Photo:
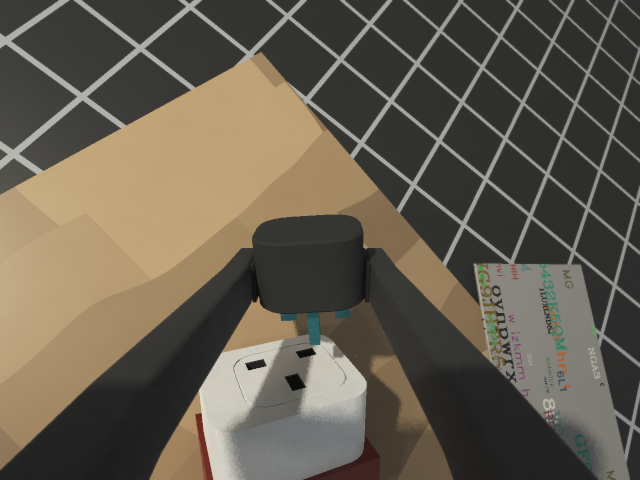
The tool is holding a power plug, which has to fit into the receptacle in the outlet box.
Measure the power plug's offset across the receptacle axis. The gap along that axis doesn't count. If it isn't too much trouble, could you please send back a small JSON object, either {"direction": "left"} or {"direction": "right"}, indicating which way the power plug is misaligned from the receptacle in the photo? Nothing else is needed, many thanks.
{"direction": "right"}

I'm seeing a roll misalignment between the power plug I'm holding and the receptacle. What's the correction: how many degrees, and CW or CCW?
23° CCW

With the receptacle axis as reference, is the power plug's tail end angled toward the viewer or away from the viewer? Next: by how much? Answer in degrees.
Toward, 1 degree
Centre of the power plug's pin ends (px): (315, 329)
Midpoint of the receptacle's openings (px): (288, 371)
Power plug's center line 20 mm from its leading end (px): (311, 282)
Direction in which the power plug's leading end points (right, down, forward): [0.06, 0.94, 0.33]
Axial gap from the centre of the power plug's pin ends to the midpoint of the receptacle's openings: 17.6 mm
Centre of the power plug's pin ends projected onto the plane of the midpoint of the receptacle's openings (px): (315, 368)
